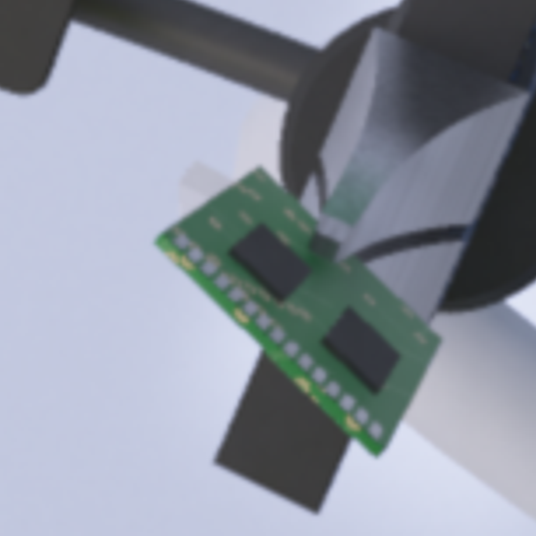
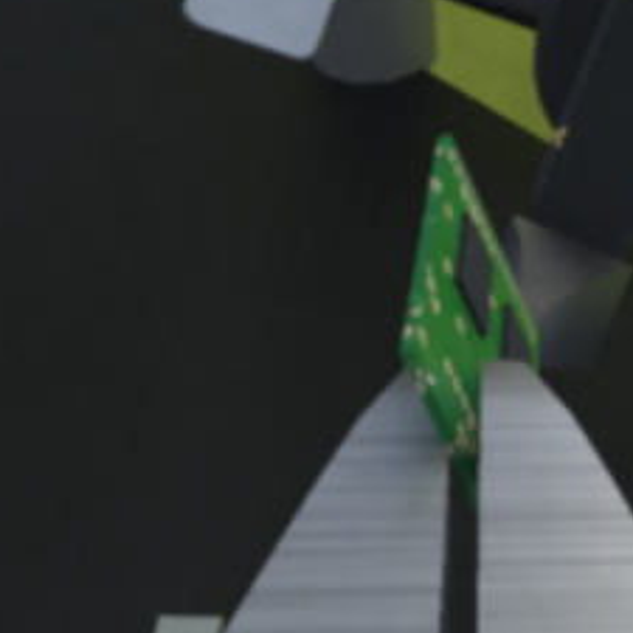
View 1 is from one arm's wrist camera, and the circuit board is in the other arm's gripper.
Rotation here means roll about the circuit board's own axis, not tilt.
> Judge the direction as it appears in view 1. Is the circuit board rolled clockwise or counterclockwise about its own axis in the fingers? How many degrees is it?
clockwise, 20°

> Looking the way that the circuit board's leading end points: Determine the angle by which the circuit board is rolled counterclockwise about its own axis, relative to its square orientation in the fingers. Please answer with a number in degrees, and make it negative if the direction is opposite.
20

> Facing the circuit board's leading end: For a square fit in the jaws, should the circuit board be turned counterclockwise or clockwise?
counterclockwise
